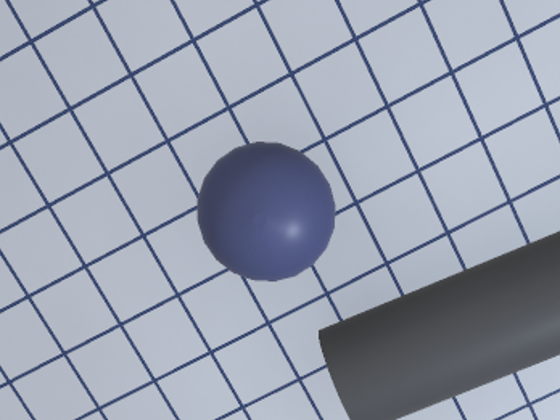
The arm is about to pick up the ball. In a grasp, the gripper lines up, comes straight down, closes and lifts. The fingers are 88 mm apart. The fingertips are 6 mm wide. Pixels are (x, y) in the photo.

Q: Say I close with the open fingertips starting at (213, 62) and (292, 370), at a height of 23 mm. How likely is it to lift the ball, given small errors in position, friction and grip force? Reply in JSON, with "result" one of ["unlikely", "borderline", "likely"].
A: {"result": "likely"}
